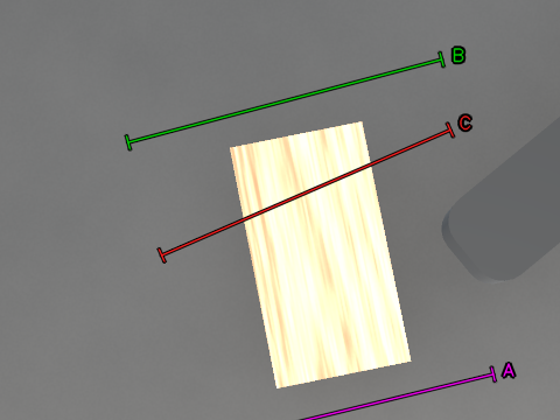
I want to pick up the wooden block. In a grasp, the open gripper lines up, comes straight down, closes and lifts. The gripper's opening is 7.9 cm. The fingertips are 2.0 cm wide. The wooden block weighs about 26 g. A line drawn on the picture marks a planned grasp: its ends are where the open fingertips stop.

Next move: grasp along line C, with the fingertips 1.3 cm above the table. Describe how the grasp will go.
It's held firmly, and lifts cleanly.
